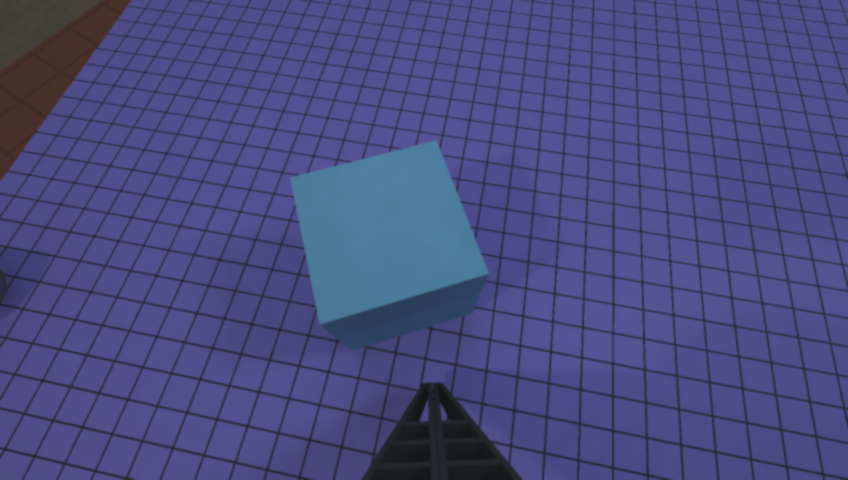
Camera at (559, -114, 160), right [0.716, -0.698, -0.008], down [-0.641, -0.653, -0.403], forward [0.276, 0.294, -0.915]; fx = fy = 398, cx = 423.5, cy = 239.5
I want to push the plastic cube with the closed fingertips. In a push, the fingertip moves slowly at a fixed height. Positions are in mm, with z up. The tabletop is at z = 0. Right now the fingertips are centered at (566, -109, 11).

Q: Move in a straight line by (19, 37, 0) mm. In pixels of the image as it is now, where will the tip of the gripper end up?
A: (400, 282)

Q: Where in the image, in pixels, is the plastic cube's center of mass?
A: (390, 253)

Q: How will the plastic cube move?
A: It slides along with almost no turn.
